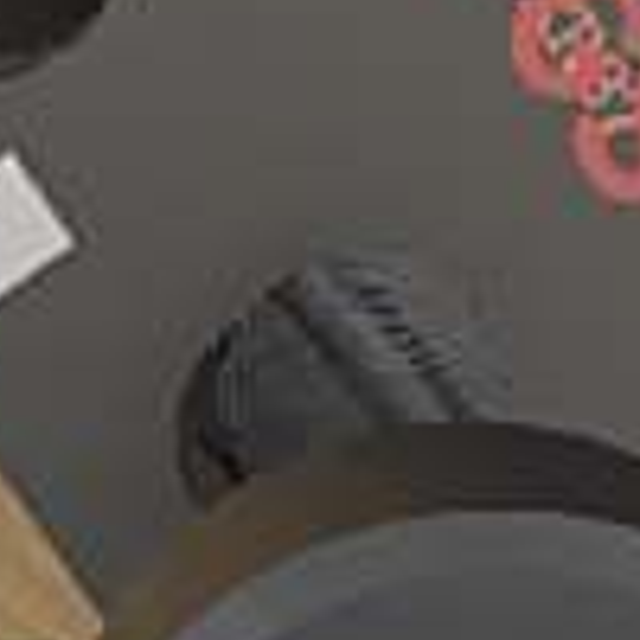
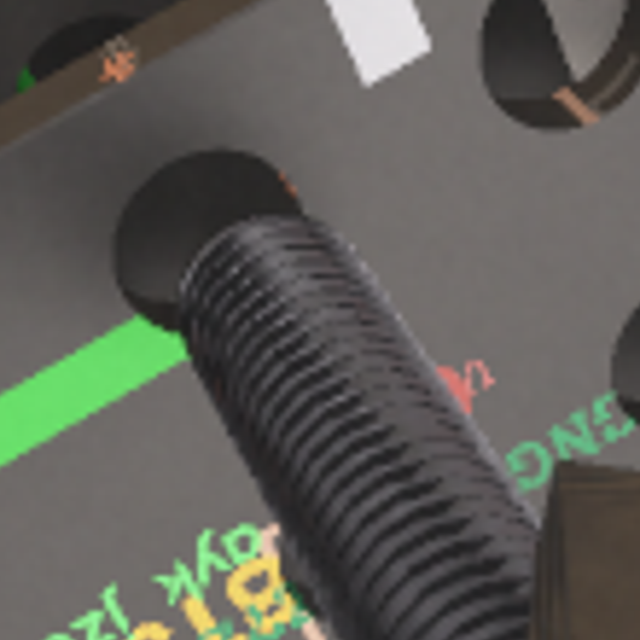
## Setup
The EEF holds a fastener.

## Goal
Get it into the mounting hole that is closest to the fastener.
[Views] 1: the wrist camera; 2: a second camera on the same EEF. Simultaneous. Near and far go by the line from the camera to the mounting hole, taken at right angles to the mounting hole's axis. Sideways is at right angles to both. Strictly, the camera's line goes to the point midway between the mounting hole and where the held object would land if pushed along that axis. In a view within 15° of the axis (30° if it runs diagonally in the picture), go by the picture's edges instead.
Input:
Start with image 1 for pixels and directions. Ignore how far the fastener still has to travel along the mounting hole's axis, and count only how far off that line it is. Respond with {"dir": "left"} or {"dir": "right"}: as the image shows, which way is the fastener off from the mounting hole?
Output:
{"dir": "right"}
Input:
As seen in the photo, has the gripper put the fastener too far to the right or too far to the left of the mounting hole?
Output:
It has put it too far to the right.
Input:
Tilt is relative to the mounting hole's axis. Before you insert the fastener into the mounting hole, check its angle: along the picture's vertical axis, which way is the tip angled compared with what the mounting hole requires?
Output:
Up
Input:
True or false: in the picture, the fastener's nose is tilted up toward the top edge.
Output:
True
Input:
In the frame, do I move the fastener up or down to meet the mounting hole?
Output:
down
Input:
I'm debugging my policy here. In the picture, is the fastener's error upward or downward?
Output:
Upward
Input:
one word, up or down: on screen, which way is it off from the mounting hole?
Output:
up
